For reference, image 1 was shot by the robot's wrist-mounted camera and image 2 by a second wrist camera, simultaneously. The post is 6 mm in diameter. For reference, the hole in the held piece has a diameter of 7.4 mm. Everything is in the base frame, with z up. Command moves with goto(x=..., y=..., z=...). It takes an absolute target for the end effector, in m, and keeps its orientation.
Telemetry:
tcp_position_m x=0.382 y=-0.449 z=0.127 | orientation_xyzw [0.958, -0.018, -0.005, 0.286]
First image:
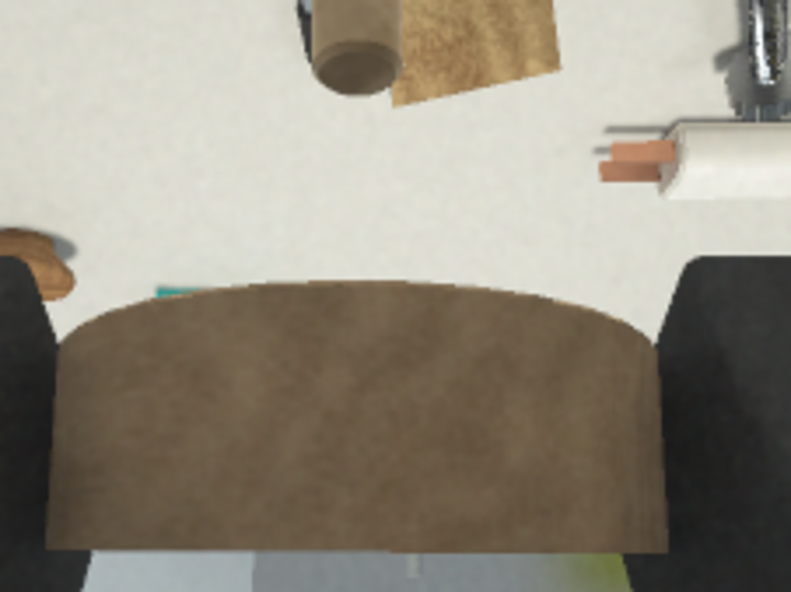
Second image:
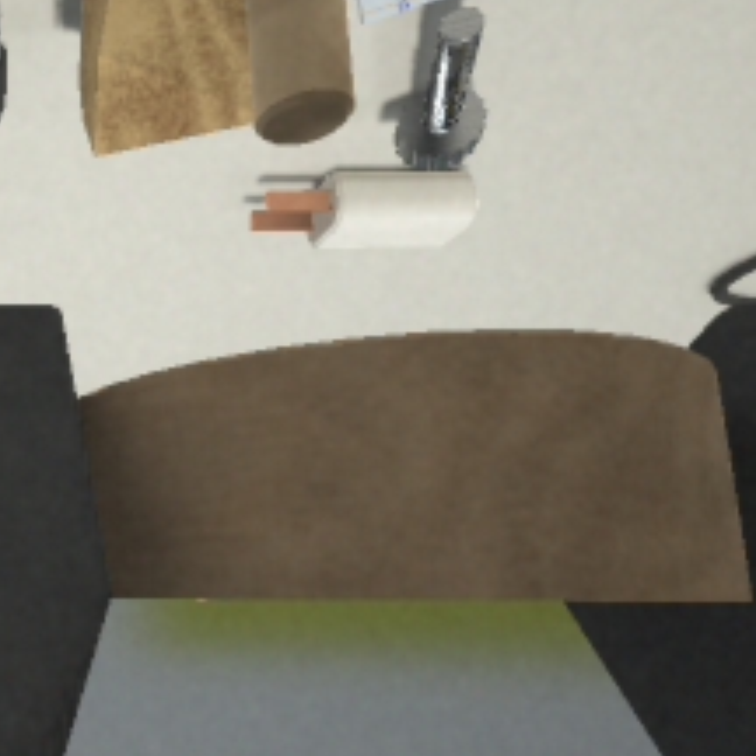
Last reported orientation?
[0.958, -0.018, -0.005, 0.286]
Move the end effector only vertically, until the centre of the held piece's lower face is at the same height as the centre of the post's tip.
goto(x=0.382, y=-0.449, z=0.107)
